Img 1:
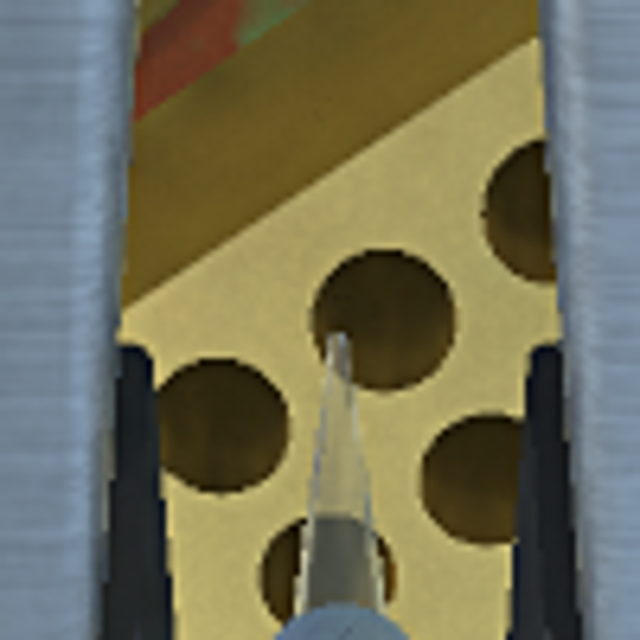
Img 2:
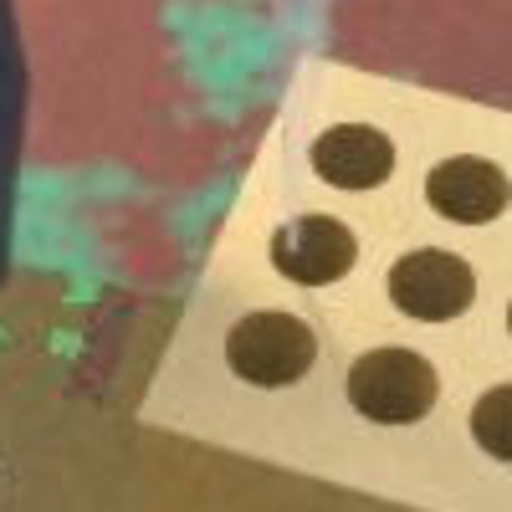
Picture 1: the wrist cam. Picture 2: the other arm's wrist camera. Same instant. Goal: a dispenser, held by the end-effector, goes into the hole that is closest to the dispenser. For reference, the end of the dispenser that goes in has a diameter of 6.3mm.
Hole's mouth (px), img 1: (384, 321)
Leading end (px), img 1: (338, 339)
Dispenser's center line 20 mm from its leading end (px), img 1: (339, 449)
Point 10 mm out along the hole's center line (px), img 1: (386, 369)
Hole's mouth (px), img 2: (313, 249)
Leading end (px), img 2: (291, 248)
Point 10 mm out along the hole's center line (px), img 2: (314, 200)
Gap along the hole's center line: 3 mm
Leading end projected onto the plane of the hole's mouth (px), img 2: (291, 264)
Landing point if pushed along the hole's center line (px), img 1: (338, 324)
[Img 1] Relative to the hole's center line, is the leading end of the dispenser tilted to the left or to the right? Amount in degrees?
0°
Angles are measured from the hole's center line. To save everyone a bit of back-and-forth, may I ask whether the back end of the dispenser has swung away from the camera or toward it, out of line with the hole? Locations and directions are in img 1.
Away
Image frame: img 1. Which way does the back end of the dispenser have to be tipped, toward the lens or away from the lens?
Toward the lens
